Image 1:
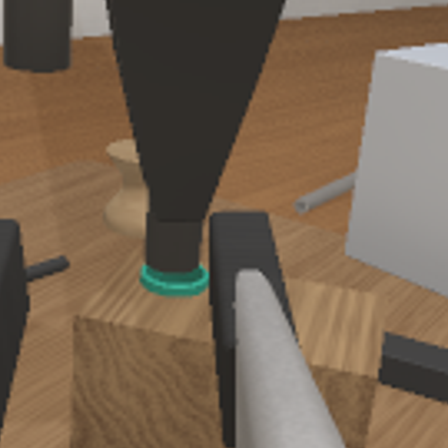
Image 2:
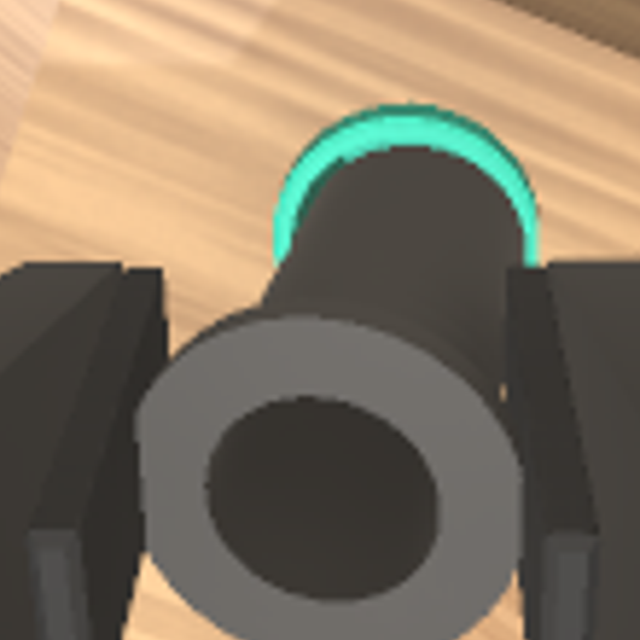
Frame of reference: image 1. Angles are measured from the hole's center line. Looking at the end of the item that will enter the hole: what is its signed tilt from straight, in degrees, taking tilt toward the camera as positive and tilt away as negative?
-6°

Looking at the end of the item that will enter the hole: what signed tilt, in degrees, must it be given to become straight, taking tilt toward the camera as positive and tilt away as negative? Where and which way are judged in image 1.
6°

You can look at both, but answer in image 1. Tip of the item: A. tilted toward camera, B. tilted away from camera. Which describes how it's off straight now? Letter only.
B

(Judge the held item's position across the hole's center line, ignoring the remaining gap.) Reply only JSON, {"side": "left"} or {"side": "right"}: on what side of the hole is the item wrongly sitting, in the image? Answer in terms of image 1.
{"side": "left"}

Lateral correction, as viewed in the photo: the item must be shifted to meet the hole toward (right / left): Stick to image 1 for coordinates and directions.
Right

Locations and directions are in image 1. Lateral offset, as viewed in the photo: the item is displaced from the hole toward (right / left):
Left

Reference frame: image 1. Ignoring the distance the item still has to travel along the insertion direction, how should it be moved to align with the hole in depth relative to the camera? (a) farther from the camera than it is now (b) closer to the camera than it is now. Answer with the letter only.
b

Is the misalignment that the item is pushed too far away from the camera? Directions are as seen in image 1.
Yes
